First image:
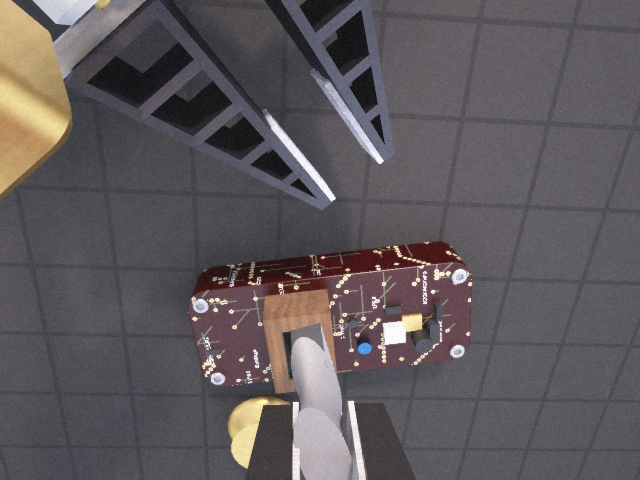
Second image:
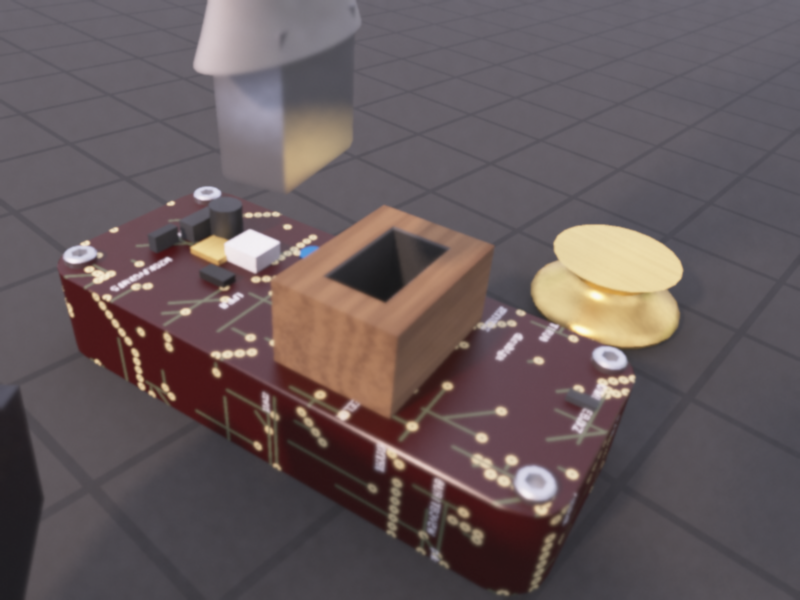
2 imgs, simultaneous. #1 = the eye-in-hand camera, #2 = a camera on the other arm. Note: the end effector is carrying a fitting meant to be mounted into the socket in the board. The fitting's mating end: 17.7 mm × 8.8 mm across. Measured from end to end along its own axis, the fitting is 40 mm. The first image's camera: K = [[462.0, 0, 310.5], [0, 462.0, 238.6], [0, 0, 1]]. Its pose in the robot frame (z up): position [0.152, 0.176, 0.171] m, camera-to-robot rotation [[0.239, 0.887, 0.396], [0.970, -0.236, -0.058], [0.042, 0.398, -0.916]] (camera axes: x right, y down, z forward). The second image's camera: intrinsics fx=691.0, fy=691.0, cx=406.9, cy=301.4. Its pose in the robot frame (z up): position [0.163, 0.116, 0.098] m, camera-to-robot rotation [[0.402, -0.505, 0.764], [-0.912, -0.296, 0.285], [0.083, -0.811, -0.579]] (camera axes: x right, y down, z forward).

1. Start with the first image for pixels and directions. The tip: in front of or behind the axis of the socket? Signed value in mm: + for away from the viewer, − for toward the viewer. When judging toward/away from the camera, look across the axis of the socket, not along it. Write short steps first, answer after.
The first image: tip at (313, 349), socket at (302, 354)
The second image: tip at (291, 162), socket at (389, 261)
Let g be the gap along the axis, d the offset away from the first image's camera, and s the offset to the right in the first image
s ≈ 3.7 mm
In the first image it looks -1.4 mm out along the axis: 0.61 g + 0.79 d - 0.01 s = -1.4
In the second image it looks 11.8 mm out along the axis: 0.85 g + 0.44 d + 0.3 s = 11.8
Solving: g = 22.4 mm, d = -19.1 mm
Answer: -19.1
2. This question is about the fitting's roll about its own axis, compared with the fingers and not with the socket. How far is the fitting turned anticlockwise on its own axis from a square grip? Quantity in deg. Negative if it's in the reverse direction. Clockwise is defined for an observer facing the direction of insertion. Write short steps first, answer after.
Across its tip, its midline runs from (299, 353) to (326, 345)
Square in the fingers, that would run from (299, 349) to (327, 348)
So it's rolled about 15° anticlockwise
Answer: 15
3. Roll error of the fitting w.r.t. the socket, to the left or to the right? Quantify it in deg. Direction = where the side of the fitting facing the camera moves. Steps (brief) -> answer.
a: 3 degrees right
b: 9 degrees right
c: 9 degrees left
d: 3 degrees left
Across its tip, its midline runs from (299, 353) to (326, 345)
Matched to the socket, that would run from (299, 351) to (327, 347)
So it's rolled about 9° to the left
Answer: c
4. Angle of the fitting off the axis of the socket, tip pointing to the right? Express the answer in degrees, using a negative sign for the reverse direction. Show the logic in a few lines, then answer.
Tip at (313, 349)
30 mm back along its center line: (322, 427)
If it were straight, that would be at (319, 427)
The difference has a component of 2.8 px to the right
At about 4.24 px/mm, that's 2.8 / 4.24 = 0.7 mm
Its tail end leans asin(0.7 / 30) = 1° that way, so its tip points to the left
Answer: -1
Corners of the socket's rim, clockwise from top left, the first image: (282, 333), (314, 329), (320, 375), (289, 379)
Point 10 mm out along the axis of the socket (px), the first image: (302, 373)
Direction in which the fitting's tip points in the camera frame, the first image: [-0.06, -0.40, 0.92]
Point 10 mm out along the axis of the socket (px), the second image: (394, 207)
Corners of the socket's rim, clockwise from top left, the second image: (325, 276), (393, 227), (448, 248), (385, 301)
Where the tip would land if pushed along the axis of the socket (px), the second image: (293, 303)
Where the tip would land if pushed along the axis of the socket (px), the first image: (310, 308)
